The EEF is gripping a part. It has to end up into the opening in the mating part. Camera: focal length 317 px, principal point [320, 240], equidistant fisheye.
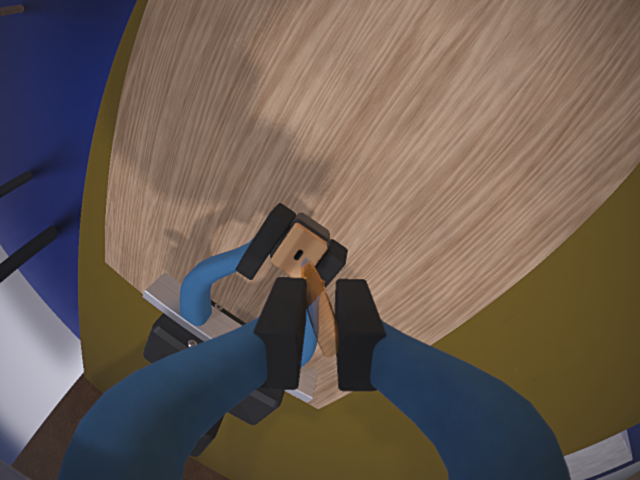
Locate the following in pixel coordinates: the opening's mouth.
[298, 255]
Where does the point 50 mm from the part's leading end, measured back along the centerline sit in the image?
[329, 341]
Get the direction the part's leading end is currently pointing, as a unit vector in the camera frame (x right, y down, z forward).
[-0.16, -0.30, 0.94]
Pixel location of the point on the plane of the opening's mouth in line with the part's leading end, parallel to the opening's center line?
[304, 259]
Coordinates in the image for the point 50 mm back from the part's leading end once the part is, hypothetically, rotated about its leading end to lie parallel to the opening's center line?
[291, 323]
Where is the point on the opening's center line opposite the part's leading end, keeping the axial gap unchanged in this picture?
[297, 257]
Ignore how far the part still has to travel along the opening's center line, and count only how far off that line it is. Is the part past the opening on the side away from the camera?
Yes
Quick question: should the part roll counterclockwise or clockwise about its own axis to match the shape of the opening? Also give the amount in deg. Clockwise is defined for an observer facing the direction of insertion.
clockwise, 2°
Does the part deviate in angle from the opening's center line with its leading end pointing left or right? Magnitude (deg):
left, 11°
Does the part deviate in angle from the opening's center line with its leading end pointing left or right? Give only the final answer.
left
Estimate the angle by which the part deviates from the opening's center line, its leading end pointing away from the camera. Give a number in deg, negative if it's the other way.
-3
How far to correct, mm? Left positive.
2.9 mm
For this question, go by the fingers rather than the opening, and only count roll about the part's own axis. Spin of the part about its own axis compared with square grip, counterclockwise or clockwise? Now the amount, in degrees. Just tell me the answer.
clockwise, 32°
